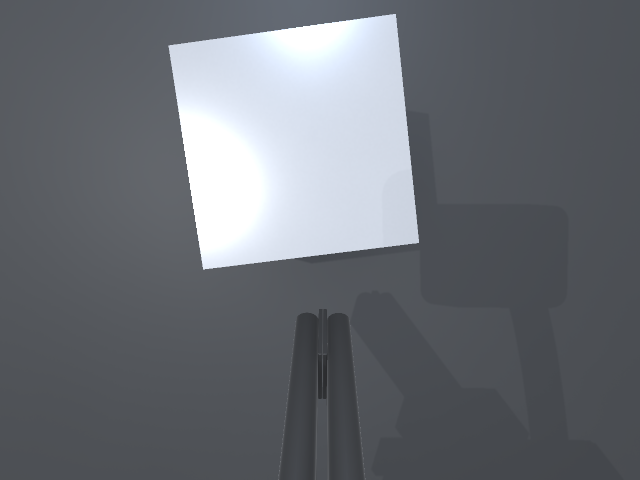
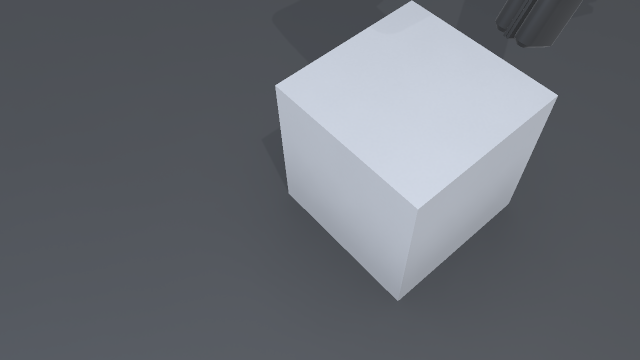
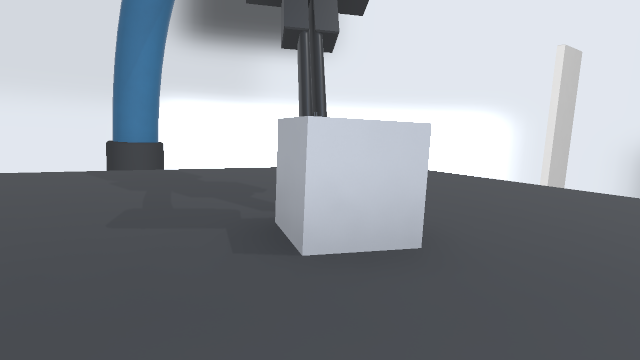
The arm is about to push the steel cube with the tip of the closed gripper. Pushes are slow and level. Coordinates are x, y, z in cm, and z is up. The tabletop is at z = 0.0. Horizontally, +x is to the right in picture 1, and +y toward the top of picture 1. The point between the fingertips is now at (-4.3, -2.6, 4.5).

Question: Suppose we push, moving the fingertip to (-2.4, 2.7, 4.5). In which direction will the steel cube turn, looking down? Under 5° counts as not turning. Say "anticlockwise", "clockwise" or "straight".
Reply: anticlockwise

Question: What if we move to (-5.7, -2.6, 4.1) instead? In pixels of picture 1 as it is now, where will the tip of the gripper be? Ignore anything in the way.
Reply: (279, 326)

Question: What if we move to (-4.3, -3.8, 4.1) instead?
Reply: (322, 362)

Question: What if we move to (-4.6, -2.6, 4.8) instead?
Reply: (313, 335)
